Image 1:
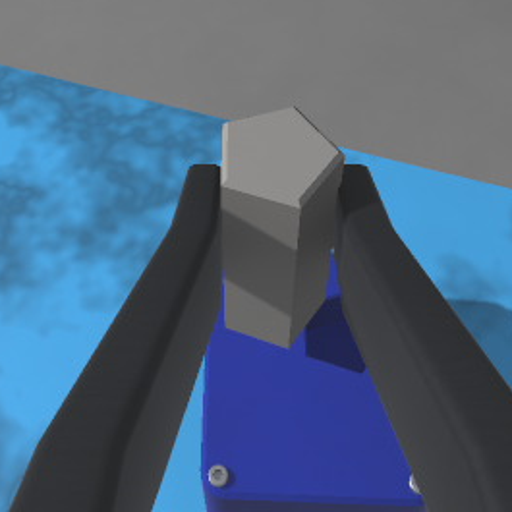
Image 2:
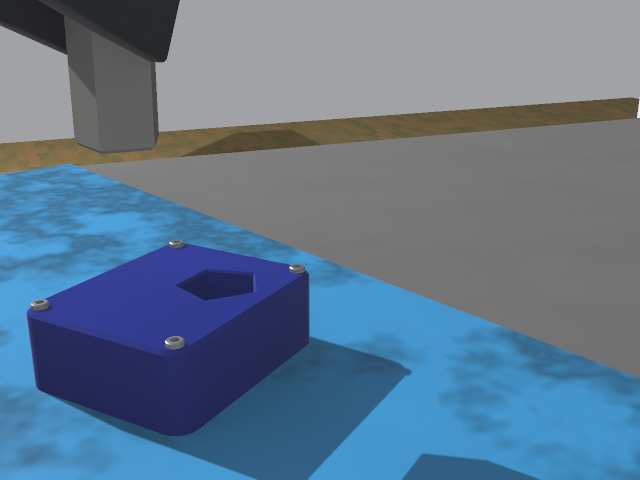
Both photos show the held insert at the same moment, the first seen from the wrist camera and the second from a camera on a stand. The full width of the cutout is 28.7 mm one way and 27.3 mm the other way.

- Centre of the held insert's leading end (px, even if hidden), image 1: [269, 301]
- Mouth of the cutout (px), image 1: [343, 330]
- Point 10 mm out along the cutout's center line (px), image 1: [345, 315]
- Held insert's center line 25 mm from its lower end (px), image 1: [271, 251]
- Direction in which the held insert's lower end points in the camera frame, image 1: [0.05, 0.71, 0.70]
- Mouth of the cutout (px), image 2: [220, 283]
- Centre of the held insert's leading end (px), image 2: [120, 144]
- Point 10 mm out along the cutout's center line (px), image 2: [218, 257]
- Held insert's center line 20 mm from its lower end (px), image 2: [116, 85]
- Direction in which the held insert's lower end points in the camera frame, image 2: [-0.02, 0.94, 0.34]
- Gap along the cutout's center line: 51.8 mm
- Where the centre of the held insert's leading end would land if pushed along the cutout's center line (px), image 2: [132, 287]
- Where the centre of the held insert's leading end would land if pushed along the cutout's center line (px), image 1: [269, 384]
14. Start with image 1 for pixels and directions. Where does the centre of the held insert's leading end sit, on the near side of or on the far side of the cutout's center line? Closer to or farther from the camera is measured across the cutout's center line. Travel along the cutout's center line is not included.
Near side
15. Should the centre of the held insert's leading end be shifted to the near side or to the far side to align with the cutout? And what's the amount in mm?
21.5 mm to the far side
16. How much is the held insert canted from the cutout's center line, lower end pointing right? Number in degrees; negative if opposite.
-1
